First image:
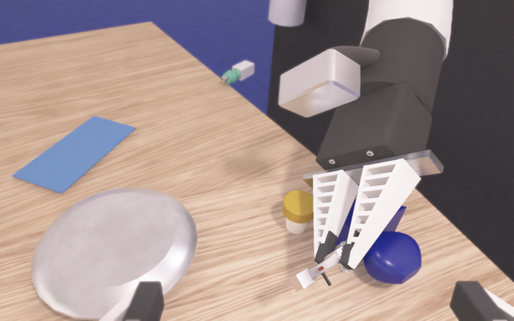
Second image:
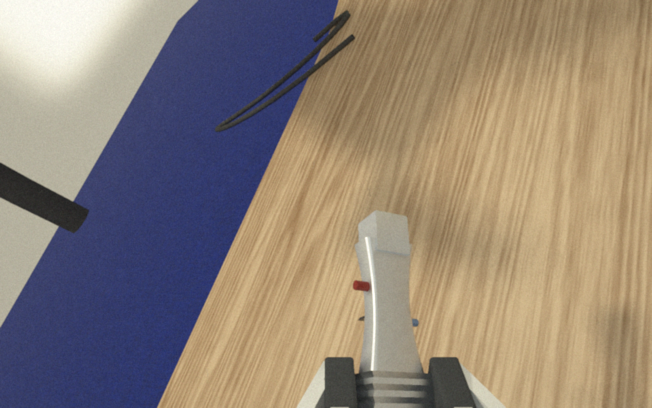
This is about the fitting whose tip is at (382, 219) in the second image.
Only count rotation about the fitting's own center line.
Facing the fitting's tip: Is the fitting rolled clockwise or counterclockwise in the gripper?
counterclockwise
